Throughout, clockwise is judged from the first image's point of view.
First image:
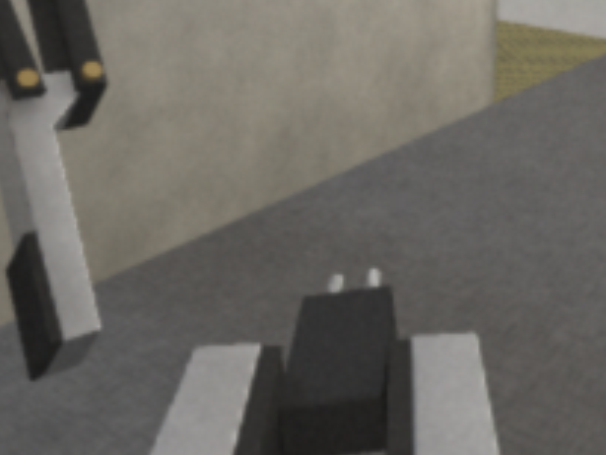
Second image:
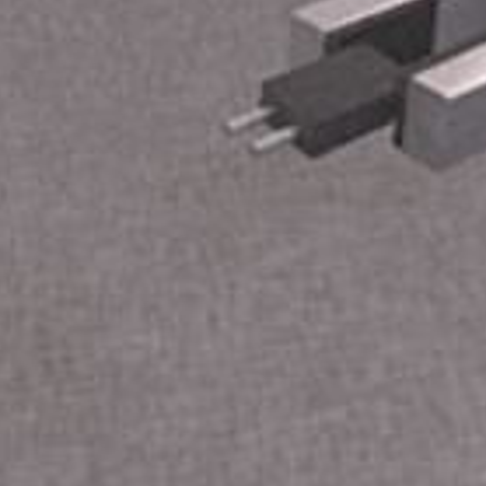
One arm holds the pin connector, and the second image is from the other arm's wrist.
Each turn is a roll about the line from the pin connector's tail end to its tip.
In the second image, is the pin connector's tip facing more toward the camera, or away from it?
Toward
